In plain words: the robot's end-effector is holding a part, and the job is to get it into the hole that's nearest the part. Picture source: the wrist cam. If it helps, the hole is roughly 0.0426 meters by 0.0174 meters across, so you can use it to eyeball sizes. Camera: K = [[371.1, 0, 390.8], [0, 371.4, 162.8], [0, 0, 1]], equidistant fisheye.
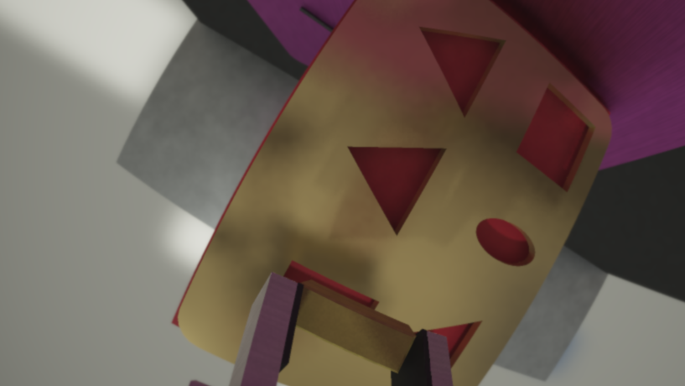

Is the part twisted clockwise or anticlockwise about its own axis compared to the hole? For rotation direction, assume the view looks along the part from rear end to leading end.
anticlockwise
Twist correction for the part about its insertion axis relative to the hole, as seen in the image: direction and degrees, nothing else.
clockwise 3°
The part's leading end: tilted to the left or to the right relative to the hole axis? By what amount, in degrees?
7° right
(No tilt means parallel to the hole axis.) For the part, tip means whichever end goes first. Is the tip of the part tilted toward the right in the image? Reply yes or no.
yes
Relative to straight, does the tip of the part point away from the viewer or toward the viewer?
away
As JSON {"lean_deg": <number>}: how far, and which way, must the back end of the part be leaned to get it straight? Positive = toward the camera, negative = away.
{"lean_deg": -22}
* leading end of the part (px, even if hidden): (352, 319)
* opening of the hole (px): (327, 299)
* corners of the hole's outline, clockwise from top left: (292, 260), (379, 301), (360, 333), (273, 294)
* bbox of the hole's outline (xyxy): [273, 260, 379, 333]
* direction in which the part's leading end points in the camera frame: [-0.06, 0.27, 0.96]
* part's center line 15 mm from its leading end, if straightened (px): (360, 339)
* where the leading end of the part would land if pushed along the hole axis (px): (340, 291)
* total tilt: 23°
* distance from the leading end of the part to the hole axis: 0.66 cm
